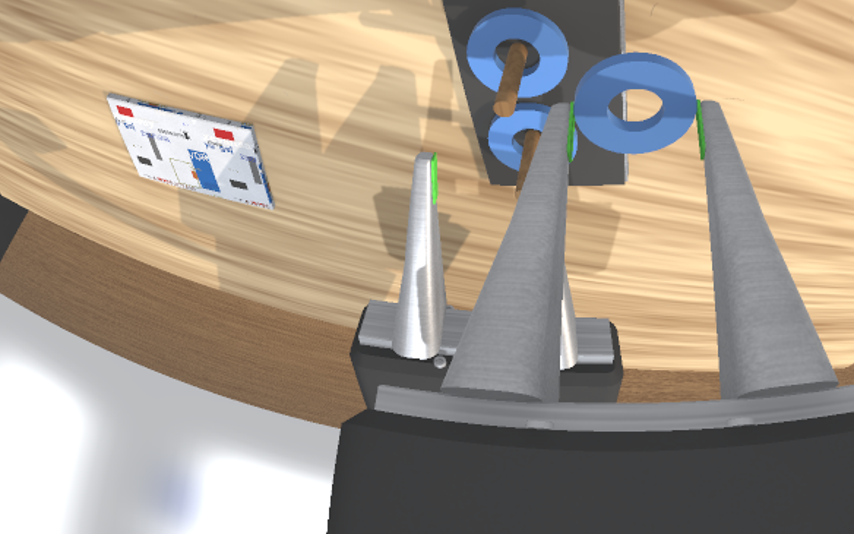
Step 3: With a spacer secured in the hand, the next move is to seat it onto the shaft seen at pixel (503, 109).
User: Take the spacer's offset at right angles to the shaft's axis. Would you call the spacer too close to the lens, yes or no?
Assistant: Yes

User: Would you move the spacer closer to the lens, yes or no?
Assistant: No

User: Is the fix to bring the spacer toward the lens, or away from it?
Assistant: Away from the lens, 10.5 mm.

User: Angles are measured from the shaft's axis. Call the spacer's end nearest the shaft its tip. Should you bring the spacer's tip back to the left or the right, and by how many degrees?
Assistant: The right, 2°

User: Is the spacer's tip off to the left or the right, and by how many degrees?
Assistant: The left, 2°

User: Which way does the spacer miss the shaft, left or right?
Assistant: right
